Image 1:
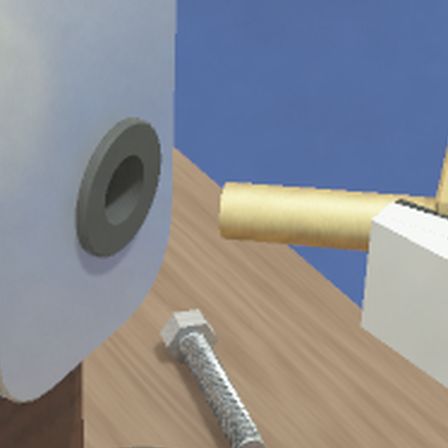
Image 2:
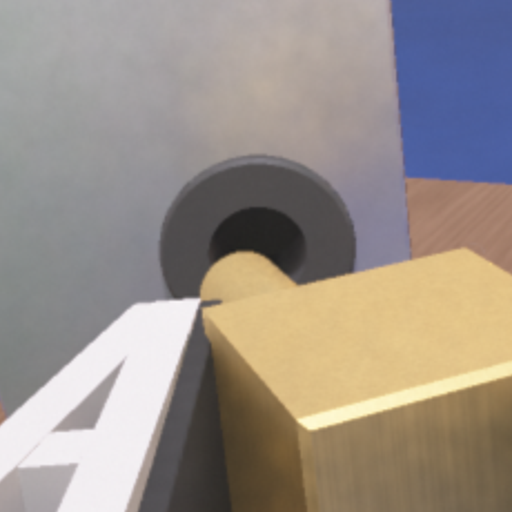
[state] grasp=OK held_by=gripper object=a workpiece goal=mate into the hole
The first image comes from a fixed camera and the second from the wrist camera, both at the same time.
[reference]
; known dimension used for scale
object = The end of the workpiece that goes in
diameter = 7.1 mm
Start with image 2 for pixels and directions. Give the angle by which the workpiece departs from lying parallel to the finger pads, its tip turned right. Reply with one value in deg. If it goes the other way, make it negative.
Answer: -22.6

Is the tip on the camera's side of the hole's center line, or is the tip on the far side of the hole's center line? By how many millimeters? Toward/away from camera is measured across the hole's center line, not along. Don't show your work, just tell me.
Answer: 2.4 mm to the camera's side

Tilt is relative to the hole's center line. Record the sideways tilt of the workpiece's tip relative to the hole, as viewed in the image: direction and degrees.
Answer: Left, 17.6°

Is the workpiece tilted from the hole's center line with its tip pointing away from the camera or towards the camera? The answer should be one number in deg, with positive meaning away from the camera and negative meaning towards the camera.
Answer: 6.4
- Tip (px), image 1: (225, 210)
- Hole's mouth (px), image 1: (124, 189)
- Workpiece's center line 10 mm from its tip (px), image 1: (307, 217)
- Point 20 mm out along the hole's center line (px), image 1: (263, 235)
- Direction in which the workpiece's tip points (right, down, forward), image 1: [-0.91, -0.08, 0.40]
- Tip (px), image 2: (241, 292)
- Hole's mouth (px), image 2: (258, 253)
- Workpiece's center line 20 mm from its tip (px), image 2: (321, 375)
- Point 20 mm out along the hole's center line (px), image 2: (255, 344)
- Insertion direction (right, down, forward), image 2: [-0.09, -0.27, 0.96]
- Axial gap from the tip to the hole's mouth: 15.2 mm
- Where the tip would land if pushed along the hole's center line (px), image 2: (245, 229)
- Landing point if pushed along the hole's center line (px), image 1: (120, 176)
